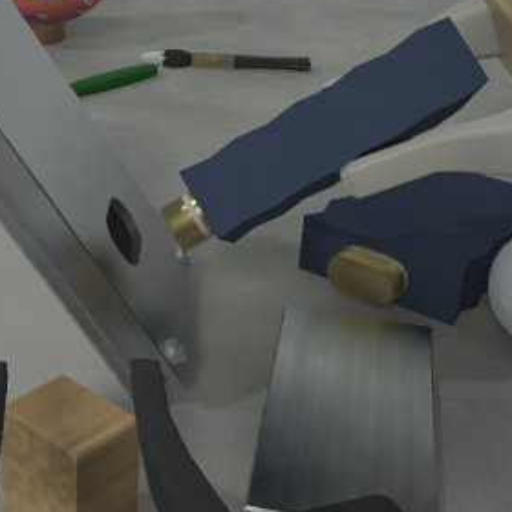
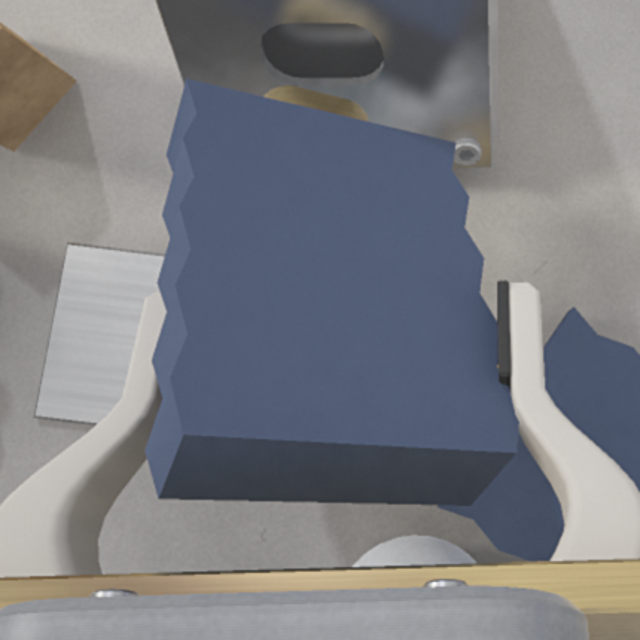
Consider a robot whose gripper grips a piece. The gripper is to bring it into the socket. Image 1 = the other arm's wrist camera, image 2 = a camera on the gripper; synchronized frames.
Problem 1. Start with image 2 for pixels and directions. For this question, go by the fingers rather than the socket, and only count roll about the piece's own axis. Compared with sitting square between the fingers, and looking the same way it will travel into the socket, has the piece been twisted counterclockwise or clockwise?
clockwise
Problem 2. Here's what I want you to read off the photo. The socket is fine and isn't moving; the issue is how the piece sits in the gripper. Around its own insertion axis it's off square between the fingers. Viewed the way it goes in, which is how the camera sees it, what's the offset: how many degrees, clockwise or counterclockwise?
26 degrees clockwise
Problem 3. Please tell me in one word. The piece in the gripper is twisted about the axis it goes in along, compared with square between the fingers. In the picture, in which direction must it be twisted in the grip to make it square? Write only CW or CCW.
CCW
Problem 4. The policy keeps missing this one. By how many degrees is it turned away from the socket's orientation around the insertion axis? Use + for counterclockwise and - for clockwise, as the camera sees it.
-26°
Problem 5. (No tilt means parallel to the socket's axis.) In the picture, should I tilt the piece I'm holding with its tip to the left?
No
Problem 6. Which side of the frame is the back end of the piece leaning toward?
Right
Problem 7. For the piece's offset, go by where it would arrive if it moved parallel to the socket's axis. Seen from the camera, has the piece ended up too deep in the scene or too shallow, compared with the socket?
Too deep
